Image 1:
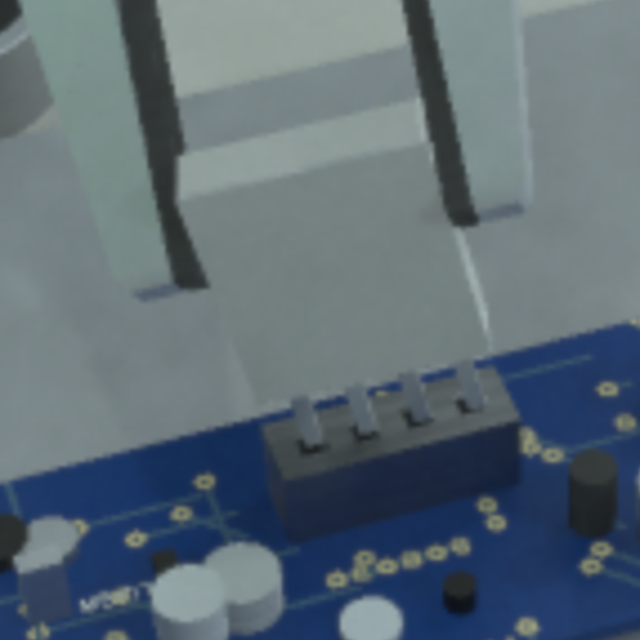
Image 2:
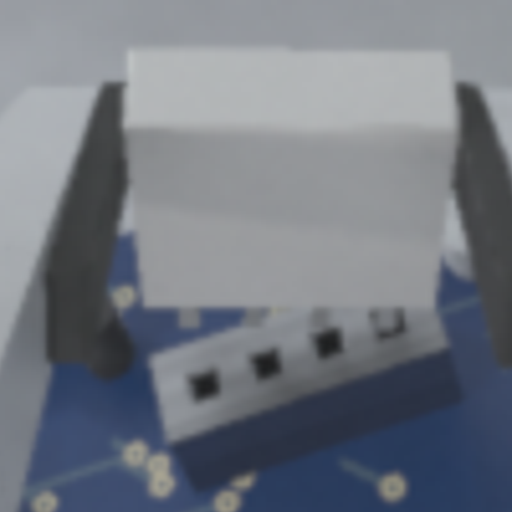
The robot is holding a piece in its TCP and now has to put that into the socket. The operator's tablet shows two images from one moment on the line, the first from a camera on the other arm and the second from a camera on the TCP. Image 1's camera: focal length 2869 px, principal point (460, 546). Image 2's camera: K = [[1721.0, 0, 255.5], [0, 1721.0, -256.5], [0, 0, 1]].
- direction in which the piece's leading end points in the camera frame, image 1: [0.23, 0.67, 0.70]
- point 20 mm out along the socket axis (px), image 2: (240, 210)
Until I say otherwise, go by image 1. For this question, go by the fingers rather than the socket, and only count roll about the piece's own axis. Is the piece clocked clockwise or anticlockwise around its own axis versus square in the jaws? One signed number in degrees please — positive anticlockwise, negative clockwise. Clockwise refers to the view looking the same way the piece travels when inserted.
0
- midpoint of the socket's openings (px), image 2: (296, 351)
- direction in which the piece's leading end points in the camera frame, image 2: [0.01, 0.70, 0.71]
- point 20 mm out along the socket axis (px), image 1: (382, 263)
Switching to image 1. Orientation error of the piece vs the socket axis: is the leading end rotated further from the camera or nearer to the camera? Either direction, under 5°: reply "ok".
ok
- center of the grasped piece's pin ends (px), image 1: (395, 421)
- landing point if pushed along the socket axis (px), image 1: (396, 435)
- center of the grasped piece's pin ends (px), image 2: (287, 319)
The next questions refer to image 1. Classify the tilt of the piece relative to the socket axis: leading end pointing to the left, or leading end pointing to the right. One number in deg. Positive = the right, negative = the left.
12
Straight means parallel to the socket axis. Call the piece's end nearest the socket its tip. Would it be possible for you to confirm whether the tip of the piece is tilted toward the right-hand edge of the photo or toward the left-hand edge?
It is tilted toward the right-hand edge.
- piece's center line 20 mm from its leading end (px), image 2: (289, 186)
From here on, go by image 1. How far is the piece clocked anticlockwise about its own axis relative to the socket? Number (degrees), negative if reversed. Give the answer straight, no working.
-15
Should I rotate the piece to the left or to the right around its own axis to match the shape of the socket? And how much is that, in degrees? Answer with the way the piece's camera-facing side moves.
right, 15°
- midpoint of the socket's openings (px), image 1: (391, 422)
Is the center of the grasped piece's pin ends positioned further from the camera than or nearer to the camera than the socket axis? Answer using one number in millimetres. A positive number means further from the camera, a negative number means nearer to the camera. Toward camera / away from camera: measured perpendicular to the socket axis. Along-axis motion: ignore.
-1.7
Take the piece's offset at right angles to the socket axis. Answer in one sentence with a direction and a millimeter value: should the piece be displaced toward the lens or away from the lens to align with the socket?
It should be displaced 1.7 mm away from the lens.
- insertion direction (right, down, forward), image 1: [0.02, 0.66, 0.75]
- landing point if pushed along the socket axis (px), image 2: (292, 331)
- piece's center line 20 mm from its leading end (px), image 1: (337, 258)
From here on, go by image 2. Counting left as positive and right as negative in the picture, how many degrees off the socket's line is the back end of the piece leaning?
-10°
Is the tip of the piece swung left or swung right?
It's swung left.
